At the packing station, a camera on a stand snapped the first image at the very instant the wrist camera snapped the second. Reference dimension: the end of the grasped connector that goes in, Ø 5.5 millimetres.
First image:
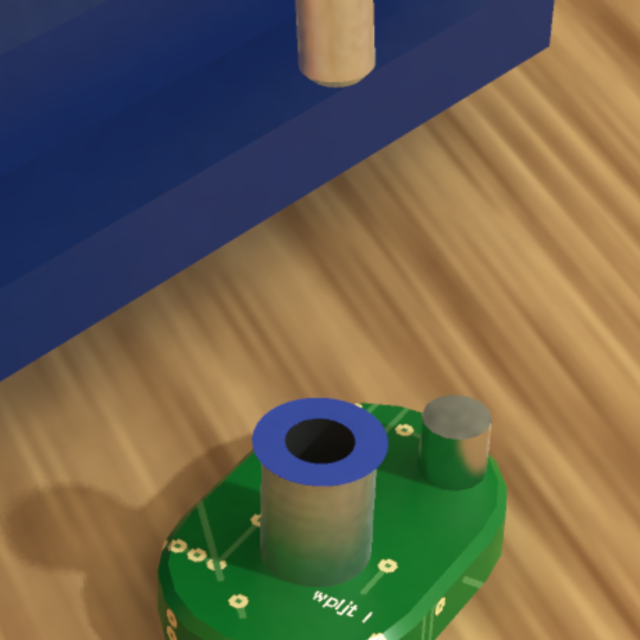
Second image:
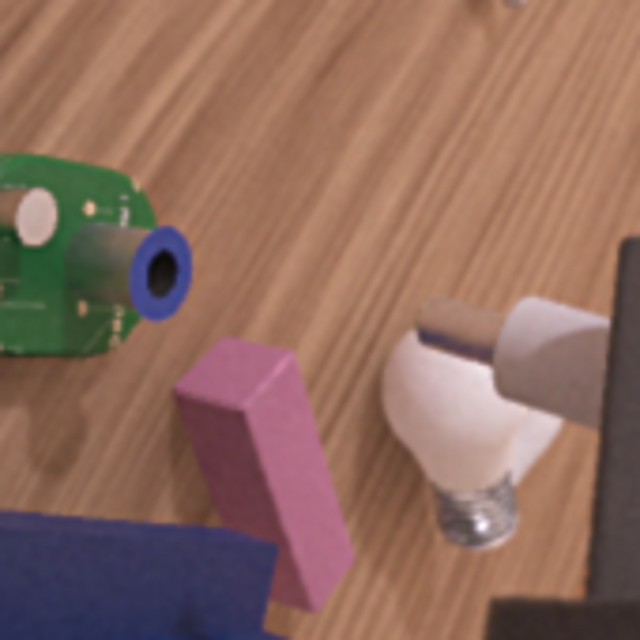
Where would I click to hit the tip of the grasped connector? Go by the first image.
[337, 74]
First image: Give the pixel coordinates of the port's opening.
[320, 441]
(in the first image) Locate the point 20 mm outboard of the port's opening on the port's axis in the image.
[328, 242]
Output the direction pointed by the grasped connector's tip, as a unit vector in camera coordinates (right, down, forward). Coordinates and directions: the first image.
[0.04, 0.79, 0.61]
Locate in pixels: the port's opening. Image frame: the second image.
[162, 273]
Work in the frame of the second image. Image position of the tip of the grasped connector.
[425, 318]
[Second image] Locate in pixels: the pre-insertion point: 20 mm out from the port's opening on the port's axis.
[299, 299]
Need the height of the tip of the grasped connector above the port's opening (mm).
35.3 mm
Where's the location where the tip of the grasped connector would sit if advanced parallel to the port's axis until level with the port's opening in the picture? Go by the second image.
[165, 270]
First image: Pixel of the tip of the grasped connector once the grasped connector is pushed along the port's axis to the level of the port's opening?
[321, 446]
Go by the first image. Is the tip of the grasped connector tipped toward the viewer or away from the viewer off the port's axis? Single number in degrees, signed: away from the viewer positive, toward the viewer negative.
-4.9
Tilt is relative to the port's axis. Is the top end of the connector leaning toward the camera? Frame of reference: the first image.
No
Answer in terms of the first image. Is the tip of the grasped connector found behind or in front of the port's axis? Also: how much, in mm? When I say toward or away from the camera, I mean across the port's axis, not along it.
In front, 0.6 mm
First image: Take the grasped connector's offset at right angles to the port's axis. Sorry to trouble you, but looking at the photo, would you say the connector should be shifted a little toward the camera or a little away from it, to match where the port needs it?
away
